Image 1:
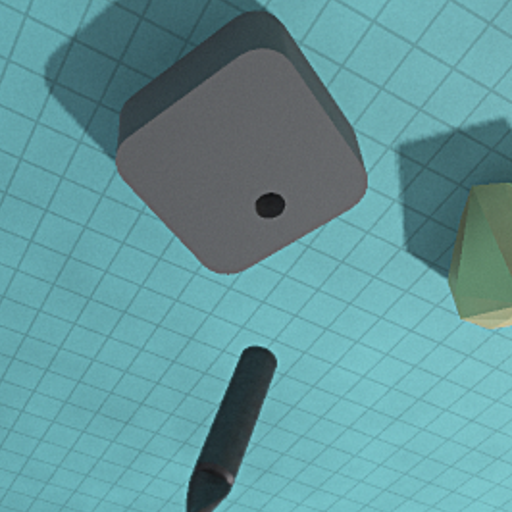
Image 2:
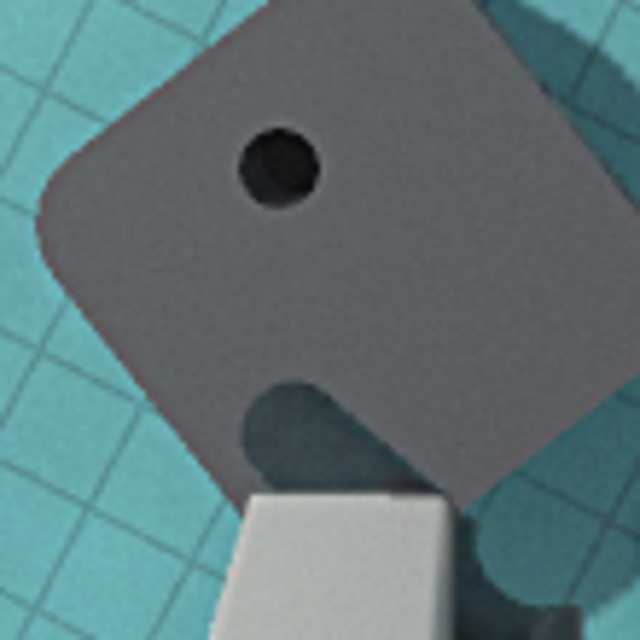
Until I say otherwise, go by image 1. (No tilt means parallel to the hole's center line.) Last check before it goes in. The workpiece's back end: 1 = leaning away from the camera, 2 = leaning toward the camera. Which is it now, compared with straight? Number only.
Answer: 2
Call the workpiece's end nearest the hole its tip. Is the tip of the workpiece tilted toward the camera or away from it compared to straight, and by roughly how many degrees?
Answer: Away from the camera, 5°
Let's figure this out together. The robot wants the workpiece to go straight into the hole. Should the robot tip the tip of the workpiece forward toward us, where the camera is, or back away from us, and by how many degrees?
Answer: Forward toward us, 5 degrees.
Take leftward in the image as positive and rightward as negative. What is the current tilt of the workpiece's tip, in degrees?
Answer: -18°
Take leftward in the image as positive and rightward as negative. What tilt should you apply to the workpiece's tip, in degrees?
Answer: 18°
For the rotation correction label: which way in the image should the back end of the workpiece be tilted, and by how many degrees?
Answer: Right, 18°
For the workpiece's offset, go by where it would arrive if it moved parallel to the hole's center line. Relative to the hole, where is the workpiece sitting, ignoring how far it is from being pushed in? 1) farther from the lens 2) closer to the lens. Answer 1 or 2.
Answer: 2
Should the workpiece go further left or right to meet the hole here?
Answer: right
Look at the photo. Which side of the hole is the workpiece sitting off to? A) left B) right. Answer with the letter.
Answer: A
